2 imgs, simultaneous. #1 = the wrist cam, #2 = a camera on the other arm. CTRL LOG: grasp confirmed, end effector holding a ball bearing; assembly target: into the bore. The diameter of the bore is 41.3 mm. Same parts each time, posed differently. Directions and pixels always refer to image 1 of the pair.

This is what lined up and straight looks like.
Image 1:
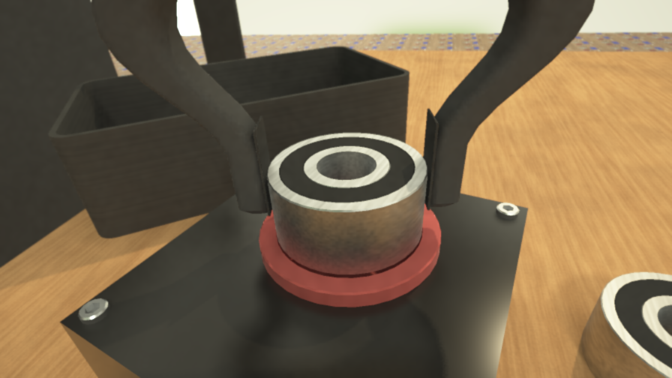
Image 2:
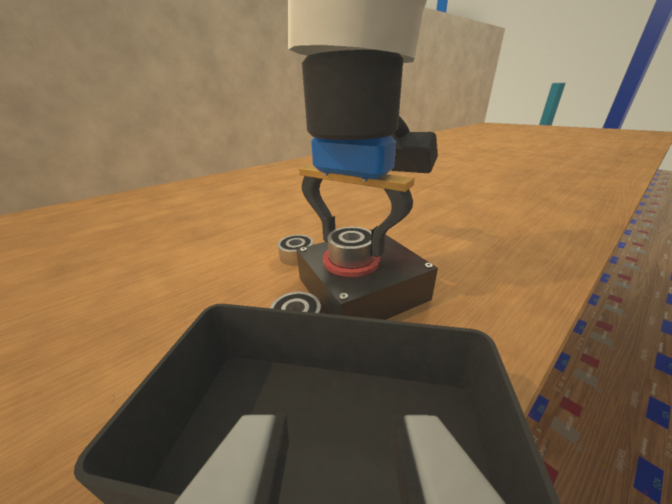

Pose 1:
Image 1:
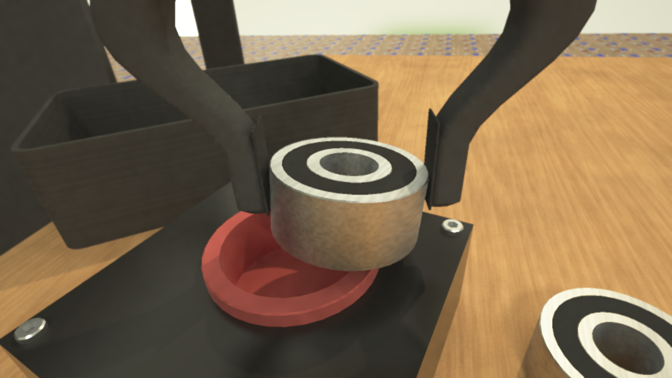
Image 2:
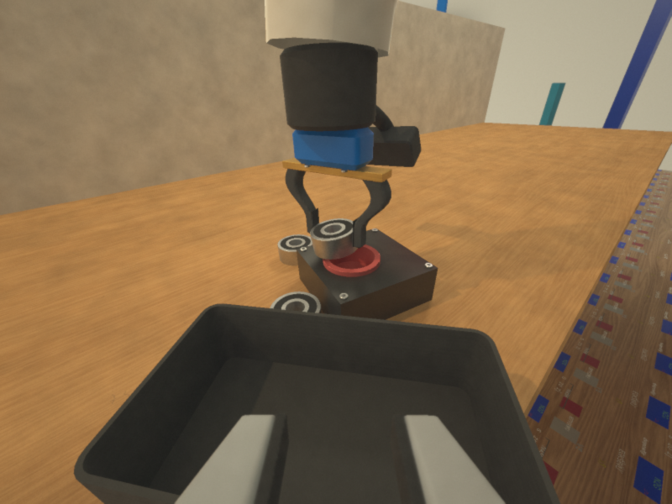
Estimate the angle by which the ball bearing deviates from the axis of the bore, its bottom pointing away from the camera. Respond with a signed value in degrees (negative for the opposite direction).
-4
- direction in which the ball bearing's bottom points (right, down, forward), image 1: [-0.06, 0.89, 0.45]

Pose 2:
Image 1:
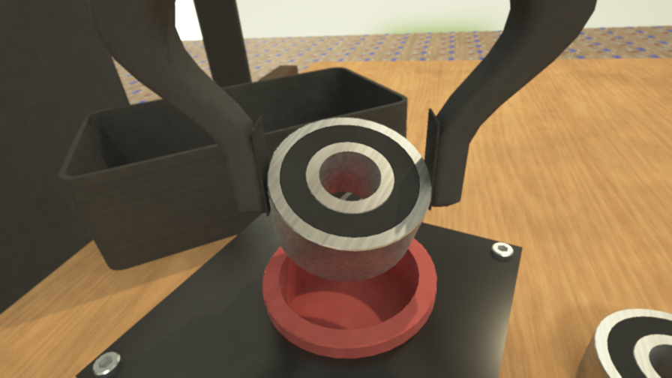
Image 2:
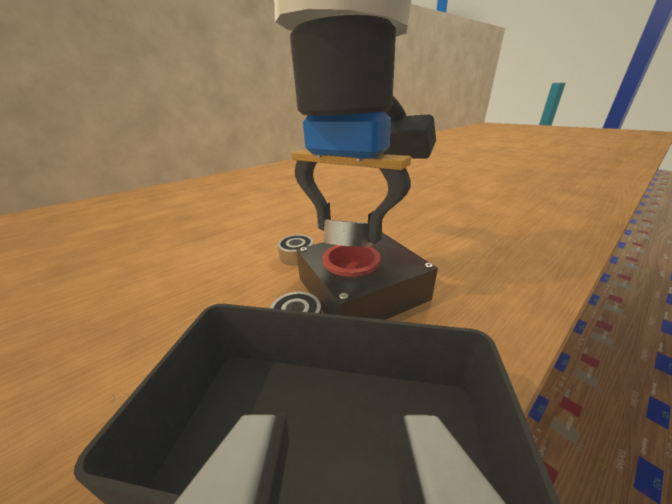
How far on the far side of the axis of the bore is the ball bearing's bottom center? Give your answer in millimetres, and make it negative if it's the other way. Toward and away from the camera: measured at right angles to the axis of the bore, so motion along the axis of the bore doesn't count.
7
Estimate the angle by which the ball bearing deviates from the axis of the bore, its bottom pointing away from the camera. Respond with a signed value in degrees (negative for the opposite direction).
23
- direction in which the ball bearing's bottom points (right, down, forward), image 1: [-0.06, 0.57, 0.82]

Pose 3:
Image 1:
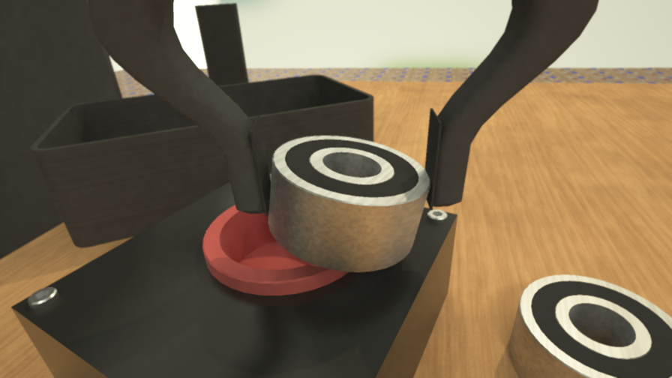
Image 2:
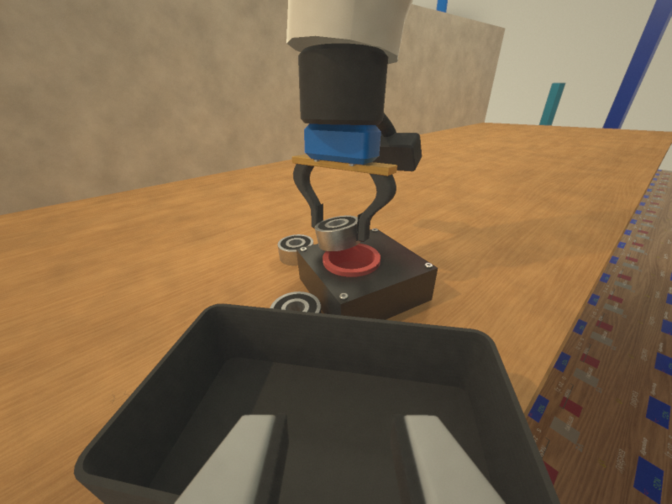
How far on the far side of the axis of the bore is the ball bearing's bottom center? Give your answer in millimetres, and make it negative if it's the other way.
-10
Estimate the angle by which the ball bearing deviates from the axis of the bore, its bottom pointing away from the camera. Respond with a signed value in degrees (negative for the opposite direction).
1
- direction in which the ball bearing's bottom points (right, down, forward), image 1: [-0.14, 0.88, 0.46]

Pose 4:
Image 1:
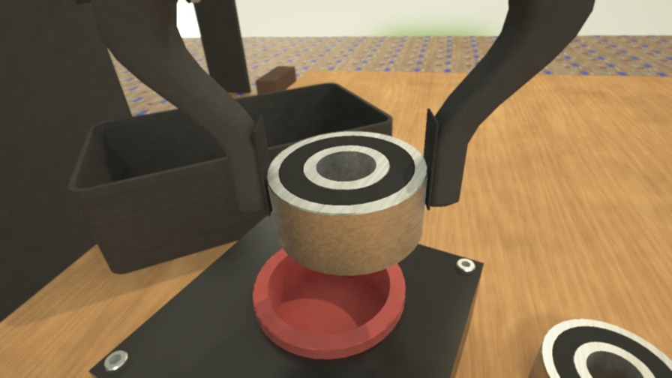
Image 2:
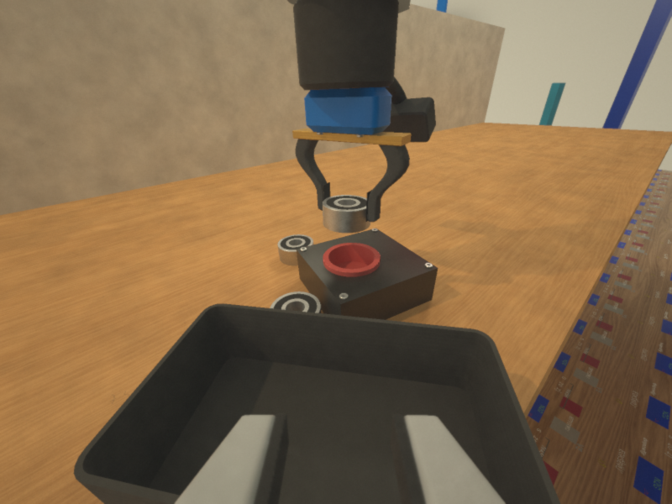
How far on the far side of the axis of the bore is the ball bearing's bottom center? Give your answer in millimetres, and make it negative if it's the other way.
-5
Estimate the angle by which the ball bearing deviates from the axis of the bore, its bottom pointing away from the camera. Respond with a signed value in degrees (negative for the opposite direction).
2
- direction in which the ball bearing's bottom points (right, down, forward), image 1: [0.06, 0.83, 0.56]
